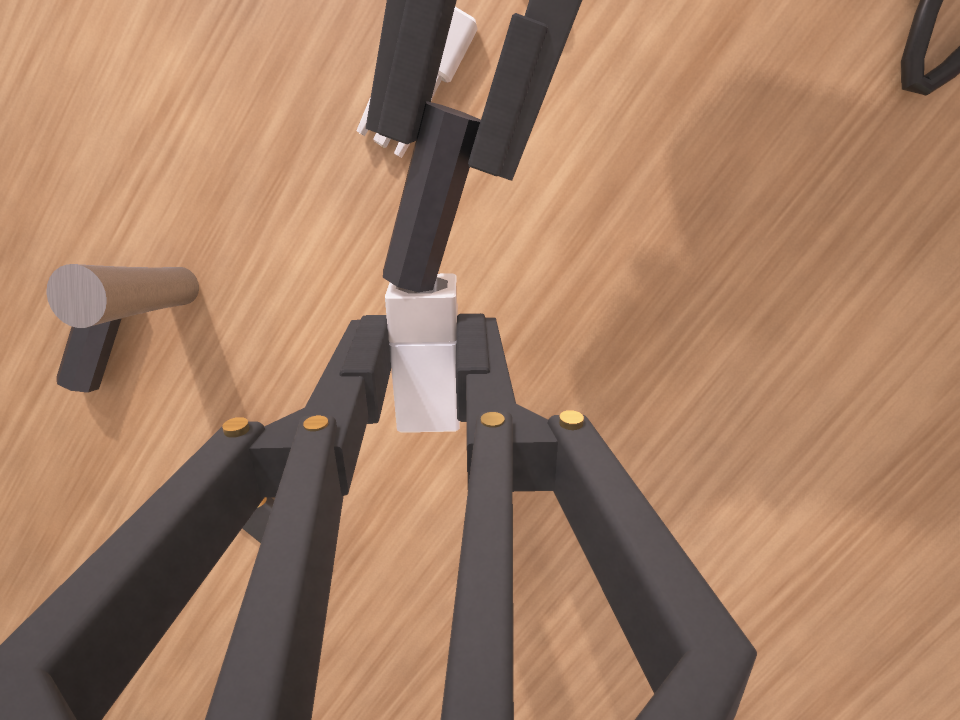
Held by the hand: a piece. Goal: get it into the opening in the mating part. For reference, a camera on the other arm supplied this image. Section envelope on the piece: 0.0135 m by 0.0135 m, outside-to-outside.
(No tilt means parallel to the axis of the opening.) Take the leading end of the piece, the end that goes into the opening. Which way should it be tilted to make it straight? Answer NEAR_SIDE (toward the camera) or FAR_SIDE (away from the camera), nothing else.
NEAR_SIDE
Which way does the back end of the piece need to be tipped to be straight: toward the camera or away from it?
The back end needs to be tipped away from the camera.
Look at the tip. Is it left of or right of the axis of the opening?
Left
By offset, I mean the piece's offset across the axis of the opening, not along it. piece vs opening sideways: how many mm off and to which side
3.7 mm, left
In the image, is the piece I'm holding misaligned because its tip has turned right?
No
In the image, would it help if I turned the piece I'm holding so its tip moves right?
Yes
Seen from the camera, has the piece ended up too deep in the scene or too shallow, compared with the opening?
Too shallow
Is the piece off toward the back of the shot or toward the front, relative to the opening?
Toward the front
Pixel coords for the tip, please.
(407, 279)
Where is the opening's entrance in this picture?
(422, 284)
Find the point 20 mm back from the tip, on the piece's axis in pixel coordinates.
(427, 207)
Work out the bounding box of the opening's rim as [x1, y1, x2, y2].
[395, 276, 447, 293]
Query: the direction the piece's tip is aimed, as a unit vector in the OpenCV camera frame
[-0.31, 0.84, 0.45]
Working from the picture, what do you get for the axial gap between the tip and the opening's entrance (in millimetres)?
2.4
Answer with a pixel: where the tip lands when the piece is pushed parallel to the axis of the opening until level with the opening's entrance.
(408, 288)
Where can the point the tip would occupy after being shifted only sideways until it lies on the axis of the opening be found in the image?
(421, 275)
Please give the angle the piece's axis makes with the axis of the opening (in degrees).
18
